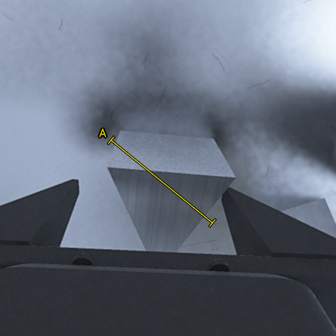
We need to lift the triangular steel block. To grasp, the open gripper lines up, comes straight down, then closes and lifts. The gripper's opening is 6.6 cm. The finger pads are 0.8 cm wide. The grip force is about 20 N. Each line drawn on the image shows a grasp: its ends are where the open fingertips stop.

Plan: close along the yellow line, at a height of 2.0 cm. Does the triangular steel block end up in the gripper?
Yes
